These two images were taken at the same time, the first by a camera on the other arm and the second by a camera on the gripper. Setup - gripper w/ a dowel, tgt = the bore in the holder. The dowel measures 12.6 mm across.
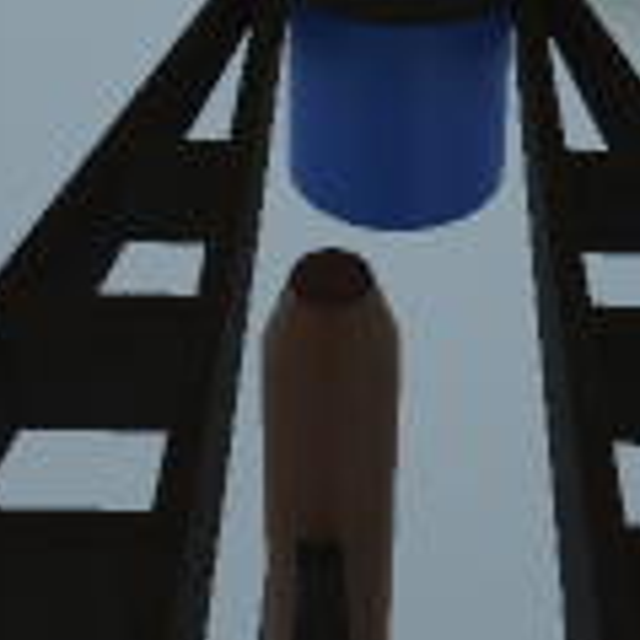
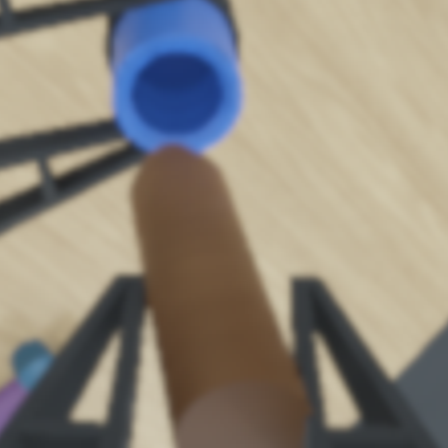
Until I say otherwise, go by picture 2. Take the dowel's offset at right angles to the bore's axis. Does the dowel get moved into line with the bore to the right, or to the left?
right
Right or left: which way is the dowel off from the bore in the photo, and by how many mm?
Left, 2 mm
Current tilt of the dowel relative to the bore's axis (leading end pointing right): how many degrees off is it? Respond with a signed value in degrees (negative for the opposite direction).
-5
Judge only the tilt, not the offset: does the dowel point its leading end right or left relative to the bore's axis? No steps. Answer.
left
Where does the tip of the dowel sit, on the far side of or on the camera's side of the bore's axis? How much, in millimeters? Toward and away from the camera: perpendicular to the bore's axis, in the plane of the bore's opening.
6 mm to the far side
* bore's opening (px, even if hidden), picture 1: (396, 166)
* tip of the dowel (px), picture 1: (331, 278)
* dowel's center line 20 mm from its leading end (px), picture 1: (330, 440)
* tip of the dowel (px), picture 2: (171, 167)
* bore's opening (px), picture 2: (177, 98)
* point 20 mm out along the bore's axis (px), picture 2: (184, 163)
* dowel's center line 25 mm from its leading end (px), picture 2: (198, 268)
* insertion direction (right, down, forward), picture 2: [-0.06, -0.45, 0.89]
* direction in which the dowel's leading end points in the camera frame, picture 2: [-0.15, -0.44, 0.88]
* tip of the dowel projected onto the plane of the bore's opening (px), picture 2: (168, 135)
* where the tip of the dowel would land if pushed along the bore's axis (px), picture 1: (331, 180)
